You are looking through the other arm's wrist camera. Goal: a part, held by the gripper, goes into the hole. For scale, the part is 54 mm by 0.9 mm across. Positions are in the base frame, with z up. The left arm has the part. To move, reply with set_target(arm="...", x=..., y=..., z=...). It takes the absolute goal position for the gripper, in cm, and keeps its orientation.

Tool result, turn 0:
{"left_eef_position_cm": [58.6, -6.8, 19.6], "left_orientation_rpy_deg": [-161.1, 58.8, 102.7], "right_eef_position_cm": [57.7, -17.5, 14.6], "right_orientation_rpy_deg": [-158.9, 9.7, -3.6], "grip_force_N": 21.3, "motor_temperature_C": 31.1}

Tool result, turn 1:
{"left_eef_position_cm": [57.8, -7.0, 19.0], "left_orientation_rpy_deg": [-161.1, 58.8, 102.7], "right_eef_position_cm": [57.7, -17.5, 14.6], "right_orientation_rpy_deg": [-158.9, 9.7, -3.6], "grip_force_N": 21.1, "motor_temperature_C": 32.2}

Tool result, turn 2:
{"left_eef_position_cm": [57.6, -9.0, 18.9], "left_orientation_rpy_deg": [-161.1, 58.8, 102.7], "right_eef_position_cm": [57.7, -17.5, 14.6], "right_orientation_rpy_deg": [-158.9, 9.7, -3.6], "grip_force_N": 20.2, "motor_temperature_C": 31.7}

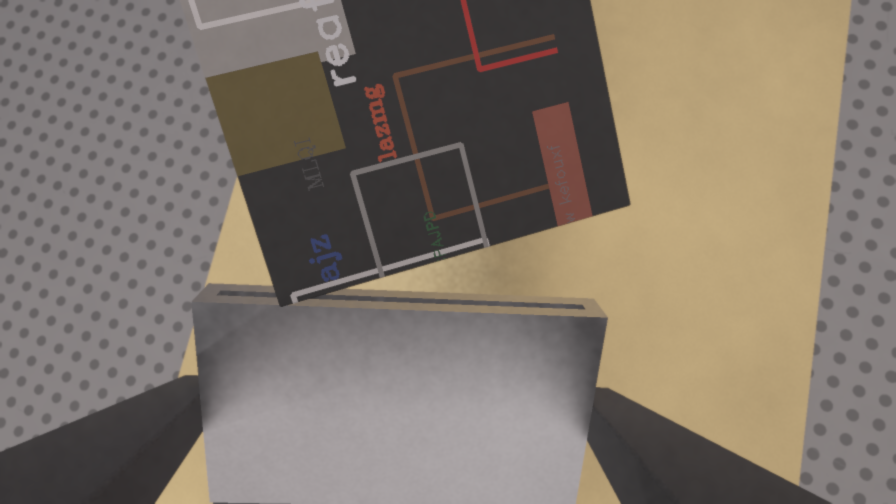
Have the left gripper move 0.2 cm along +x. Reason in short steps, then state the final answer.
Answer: Now at [57.6, -9.0, 18.9]
Move by [0.2, 0.0, 0.0]
x: 57.6 + 0.2 = 57.8
y: -9.0 + 0.0 = -9.0
z: 18.9 + 0.0 = 18.9
=> set_target(arm="left", x=57.8, y=-9.0, z=18.9)
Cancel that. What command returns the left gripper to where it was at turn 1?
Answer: set_target(arm="left", x=57.8, y=-7.0, z=19.0)
